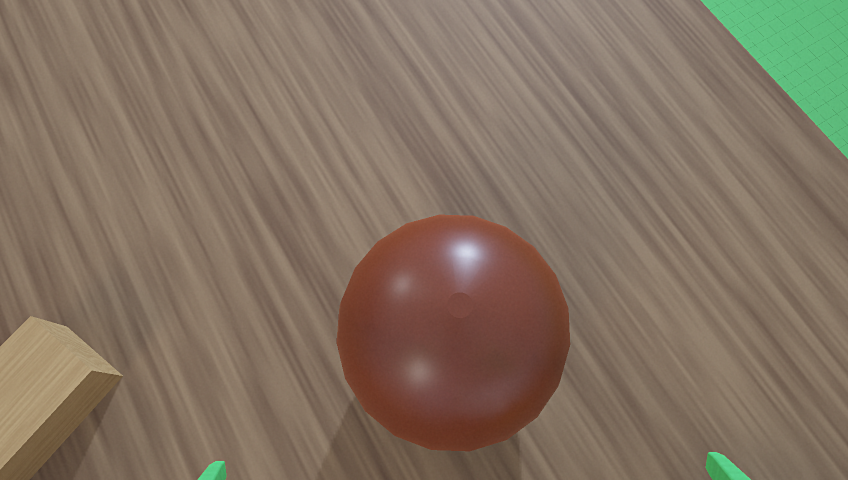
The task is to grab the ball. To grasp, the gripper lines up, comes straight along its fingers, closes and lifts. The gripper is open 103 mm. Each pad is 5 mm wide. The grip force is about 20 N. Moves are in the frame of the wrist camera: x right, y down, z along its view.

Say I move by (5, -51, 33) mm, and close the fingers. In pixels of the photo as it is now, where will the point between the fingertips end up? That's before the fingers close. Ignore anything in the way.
(476, 230)

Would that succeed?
No
